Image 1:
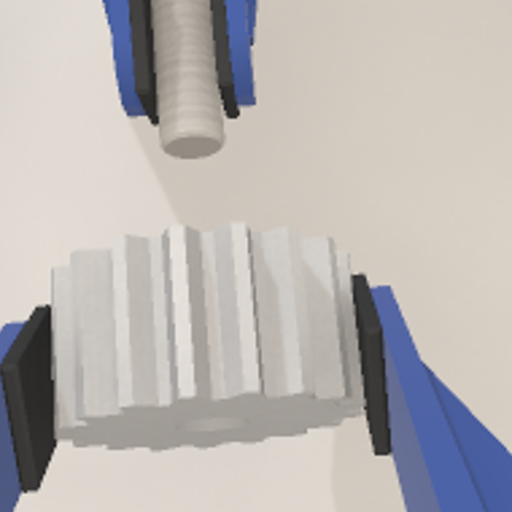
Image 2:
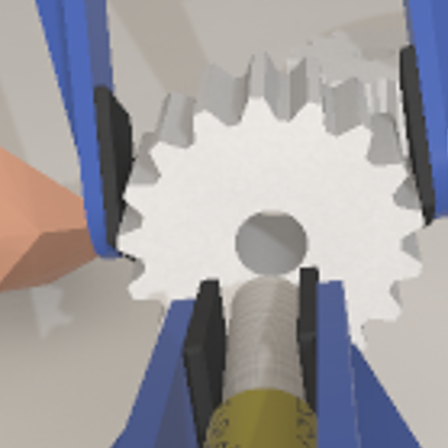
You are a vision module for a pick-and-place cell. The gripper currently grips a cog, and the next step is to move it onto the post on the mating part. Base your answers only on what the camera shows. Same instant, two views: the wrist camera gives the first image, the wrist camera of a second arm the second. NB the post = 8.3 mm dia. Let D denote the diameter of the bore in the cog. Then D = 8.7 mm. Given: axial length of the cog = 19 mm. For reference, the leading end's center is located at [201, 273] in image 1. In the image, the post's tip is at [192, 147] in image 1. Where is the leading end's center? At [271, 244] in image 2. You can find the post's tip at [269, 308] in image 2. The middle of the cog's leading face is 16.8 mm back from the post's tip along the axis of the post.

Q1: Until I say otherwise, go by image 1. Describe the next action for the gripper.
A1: It's lined up and straight, so slide it straight on.
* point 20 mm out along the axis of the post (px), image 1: [203, 298]
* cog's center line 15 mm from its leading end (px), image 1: [210, 393]
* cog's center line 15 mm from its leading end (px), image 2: [273, 196]
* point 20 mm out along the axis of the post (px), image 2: [271, 233]
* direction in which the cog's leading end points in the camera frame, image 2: [0.02, 0.41, -0.91]
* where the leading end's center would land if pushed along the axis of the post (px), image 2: [269, 308]
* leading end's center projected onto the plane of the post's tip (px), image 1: [192, 147]
